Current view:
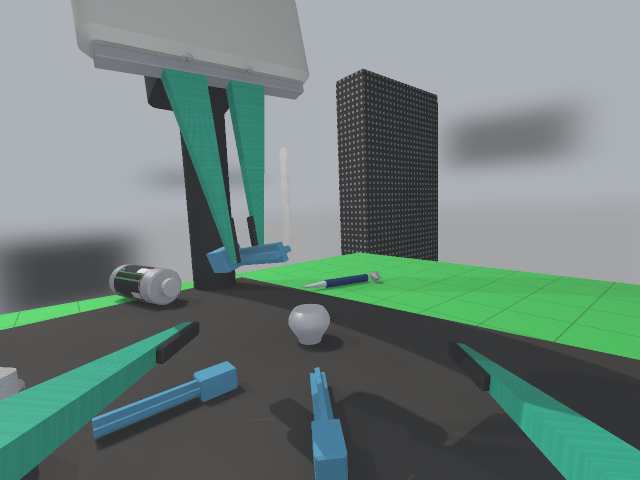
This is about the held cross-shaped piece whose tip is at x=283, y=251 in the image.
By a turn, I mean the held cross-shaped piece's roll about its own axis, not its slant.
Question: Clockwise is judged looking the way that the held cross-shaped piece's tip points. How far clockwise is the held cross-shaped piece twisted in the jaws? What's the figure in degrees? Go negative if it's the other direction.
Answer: 16
